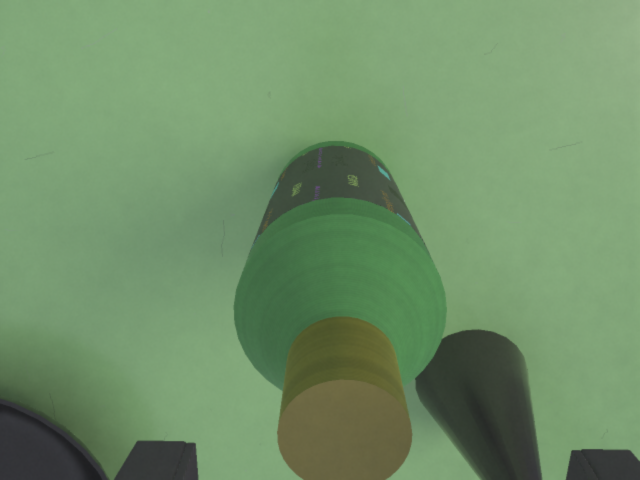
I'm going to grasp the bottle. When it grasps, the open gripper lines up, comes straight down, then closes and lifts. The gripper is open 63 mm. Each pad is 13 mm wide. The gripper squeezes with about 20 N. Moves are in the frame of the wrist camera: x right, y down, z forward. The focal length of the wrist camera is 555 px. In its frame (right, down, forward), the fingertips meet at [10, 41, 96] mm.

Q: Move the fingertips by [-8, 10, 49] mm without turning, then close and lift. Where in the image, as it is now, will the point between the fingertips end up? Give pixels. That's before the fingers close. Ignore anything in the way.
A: [330, 432]

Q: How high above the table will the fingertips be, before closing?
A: 157 mm

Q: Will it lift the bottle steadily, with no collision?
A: No
